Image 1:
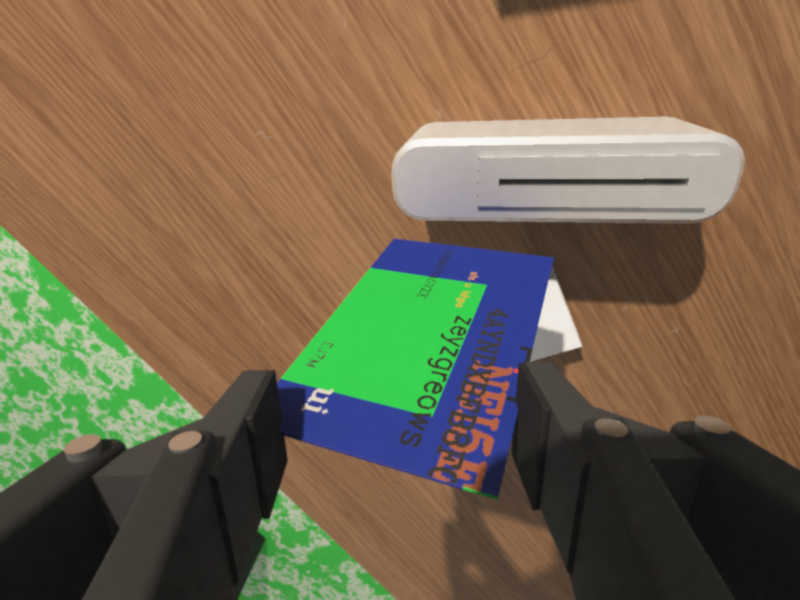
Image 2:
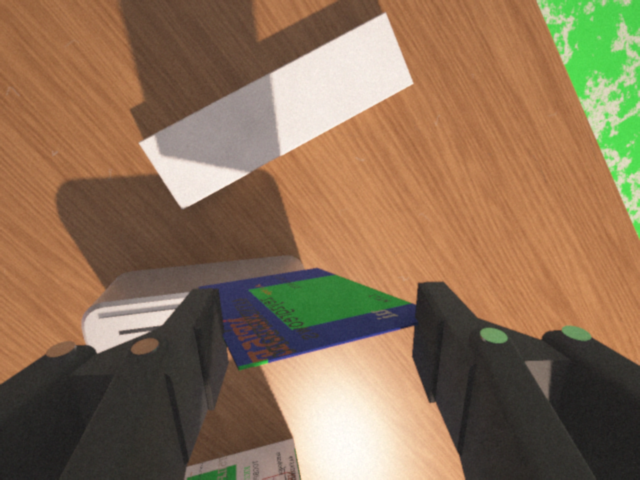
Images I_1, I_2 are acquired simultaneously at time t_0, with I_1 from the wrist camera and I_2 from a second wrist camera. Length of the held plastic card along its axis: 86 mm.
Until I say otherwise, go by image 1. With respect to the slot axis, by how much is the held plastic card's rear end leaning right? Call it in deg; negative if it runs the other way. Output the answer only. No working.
-14
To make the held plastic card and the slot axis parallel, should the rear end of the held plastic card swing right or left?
Right
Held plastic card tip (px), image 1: (469, 248)
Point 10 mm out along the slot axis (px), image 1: (597, 190)
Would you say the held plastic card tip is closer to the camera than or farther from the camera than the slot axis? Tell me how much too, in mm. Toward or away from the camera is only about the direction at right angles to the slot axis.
8.4 mm farther
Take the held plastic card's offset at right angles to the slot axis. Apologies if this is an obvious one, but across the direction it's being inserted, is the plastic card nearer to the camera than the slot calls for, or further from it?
further
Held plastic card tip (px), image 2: (261, 277)
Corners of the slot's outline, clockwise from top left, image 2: (118, 330), (245, 314), (246, 318), (119, 335)
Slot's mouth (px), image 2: (184, 324)
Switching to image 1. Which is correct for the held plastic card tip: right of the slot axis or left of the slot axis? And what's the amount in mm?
40.6 mm left
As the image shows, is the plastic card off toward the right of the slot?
No
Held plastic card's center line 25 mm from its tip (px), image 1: (447, 288)
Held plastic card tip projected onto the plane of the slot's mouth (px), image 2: (260, 273)
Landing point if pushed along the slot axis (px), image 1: (469, 242)
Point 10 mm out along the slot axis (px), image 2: (181, 334)
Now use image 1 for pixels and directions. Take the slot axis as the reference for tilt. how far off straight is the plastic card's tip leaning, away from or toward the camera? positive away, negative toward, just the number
-4°
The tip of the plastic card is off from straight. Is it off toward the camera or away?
toward
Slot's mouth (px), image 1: (590, 182)
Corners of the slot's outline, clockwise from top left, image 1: (499, 179), (688, 178), (686, 186), (499, 186)
